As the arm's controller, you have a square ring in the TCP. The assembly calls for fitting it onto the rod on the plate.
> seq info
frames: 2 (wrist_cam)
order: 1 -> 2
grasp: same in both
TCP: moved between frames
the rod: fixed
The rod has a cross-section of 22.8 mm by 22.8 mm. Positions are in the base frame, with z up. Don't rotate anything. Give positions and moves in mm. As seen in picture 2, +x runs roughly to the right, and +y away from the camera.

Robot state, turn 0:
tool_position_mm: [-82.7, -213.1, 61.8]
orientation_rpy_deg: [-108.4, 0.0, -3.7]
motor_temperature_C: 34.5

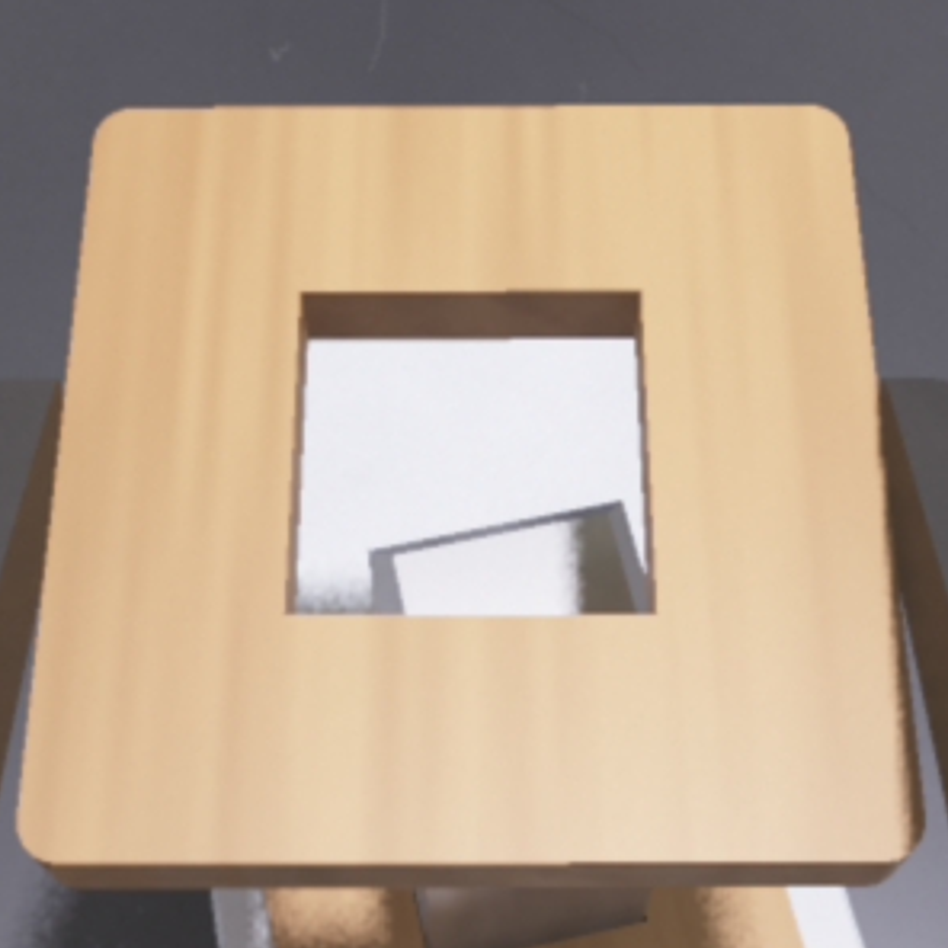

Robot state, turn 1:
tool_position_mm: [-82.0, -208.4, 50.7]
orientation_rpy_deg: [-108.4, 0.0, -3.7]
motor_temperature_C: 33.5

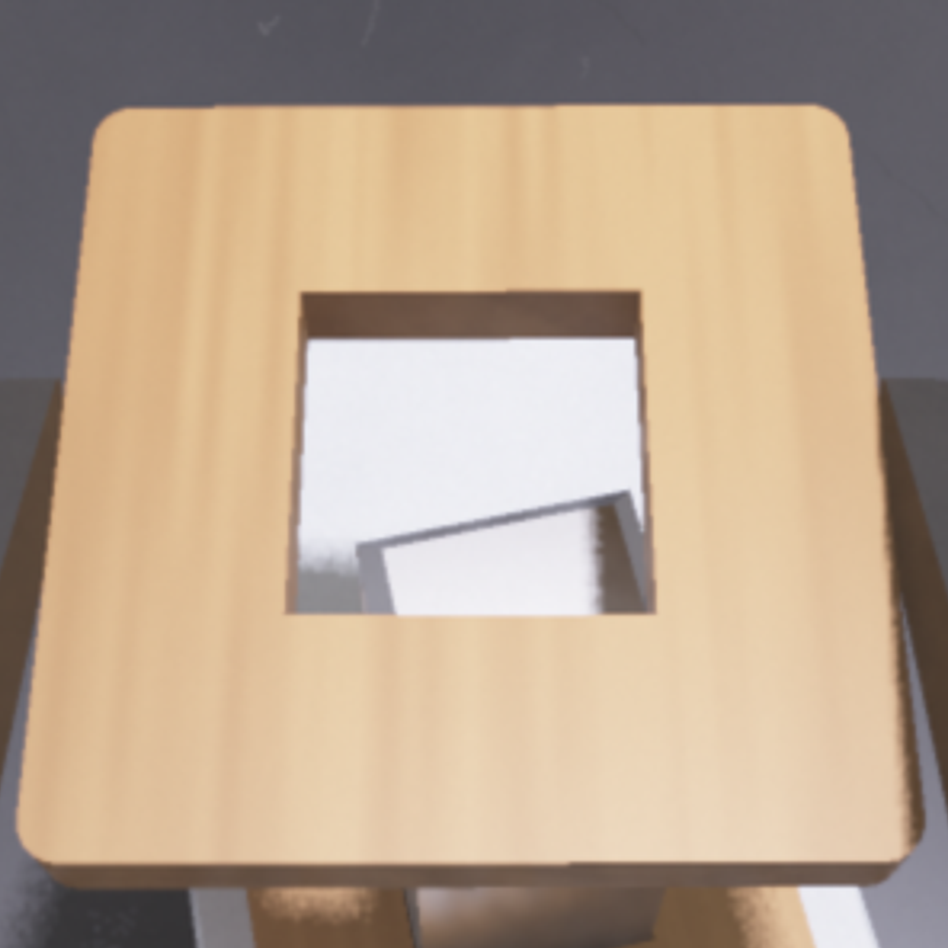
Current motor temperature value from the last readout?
33.5 C
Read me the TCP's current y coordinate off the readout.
-208.4 mm
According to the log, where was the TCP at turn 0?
[-82.7, -213.1, 61.8]
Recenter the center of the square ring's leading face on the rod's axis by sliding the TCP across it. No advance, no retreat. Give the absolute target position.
[-77.9, -211.6, 50.7]
